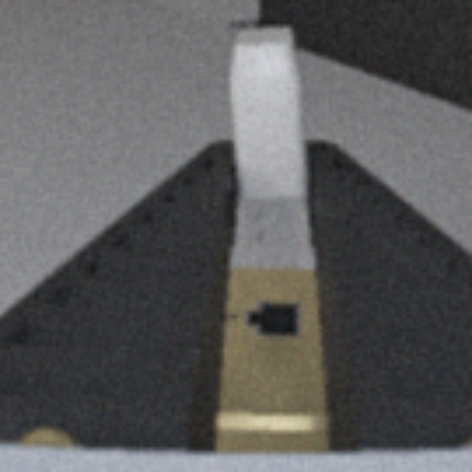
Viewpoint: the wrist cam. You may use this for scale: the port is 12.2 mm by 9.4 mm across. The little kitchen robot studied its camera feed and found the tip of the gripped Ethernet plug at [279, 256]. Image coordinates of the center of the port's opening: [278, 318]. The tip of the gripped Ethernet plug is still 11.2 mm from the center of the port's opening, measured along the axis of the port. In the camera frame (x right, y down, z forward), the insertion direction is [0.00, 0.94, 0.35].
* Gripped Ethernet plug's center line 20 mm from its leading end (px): [272, 157]
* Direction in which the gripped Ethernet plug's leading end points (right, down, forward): [0.07, 0.94, 0.35]
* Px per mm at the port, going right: 5.2
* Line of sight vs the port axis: 60°
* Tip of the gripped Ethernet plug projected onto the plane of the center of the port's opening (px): [279, 306]
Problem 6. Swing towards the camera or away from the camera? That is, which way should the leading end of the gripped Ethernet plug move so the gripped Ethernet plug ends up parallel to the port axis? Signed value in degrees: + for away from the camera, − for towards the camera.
0
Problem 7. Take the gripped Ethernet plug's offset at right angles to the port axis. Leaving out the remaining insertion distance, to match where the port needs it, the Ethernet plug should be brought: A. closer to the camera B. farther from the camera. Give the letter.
A
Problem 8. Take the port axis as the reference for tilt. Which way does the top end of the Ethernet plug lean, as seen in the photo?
Left
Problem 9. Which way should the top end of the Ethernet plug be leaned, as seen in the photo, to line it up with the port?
Right
